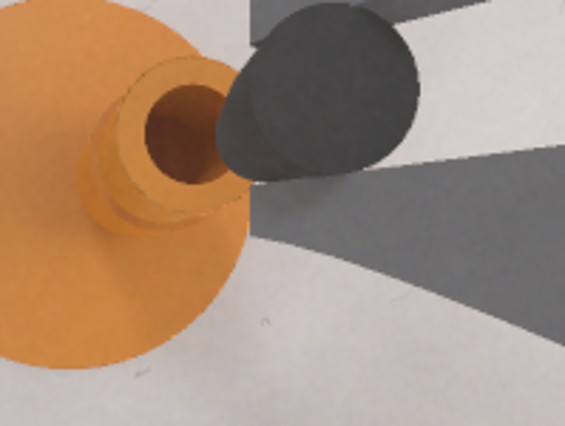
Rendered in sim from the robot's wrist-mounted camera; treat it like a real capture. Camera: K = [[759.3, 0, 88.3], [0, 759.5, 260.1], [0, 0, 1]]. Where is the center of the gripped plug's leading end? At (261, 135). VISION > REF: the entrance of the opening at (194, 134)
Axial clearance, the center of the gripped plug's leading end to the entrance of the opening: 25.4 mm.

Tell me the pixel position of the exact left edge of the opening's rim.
(144, 133)

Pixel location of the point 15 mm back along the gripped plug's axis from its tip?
(293, 115)

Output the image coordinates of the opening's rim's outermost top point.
(194, 84)

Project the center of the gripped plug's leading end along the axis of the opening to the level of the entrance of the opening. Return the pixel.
(217, 159)

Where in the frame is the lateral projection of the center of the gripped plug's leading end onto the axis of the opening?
(232, 105)

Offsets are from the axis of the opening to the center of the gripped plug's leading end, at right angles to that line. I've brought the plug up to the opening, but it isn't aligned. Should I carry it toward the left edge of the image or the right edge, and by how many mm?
The left edge, 4.3 mm

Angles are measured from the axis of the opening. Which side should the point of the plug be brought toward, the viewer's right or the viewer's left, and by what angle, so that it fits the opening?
The viewer's left, 2.3°

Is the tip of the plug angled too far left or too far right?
Too far right

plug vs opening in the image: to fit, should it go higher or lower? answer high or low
high
